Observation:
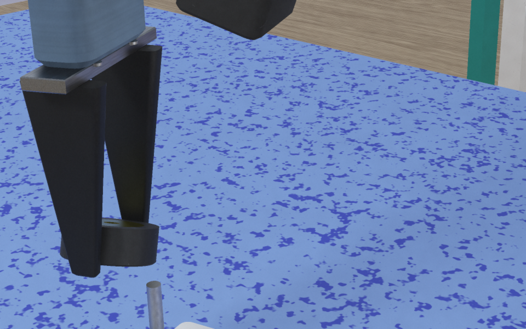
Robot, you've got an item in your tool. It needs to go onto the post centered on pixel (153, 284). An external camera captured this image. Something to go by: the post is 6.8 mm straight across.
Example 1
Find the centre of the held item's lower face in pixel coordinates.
x=108, y=259
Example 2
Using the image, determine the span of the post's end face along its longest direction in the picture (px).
15 px
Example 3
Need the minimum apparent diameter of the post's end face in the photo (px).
7 px
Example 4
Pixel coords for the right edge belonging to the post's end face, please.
x=160, y=283
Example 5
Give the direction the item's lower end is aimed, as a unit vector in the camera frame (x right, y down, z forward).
[-0.10, 0.99, 0.02]
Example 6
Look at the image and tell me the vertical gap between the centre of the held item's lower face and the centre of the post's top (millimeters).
10.4 mm
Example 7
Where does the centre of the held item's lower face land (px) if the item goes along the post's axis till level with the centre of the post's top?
x=110, y=278
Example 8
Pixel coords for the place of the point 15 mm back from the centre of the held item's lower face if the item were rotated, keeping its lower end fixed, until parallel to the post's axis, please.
x=105, y=230
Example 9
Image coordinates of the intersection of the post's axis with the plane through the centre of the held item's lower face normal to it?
x=152, y=264
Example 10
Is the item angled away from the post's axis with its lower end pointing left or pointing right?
left
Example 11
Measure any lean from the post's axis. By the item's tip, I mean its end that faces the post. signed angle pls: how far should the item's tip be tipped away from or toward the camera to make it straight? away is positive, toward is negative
+20°
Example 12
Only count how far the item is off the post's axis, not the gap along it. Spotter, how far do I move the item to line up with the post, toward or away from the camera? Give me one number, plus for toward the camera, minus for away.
+9.5 mm
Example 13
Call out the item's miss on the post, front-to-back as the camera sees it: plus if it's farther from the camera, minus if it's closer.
+9.5 mm
